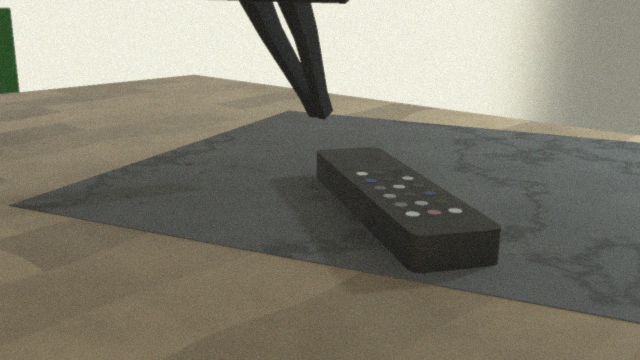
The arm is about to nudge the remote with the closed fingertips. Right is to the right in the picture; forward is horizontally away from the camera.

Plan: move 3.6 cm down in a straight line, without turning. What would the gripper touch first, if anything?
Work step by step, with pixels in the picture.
Path of the gripper's tip: [321, 113] to [320, 163]
Height above the table: 4.6 cm to 1.0 cm
After 2.5 cm, a finger hits the remote at [319, 153].
Answer: The remote
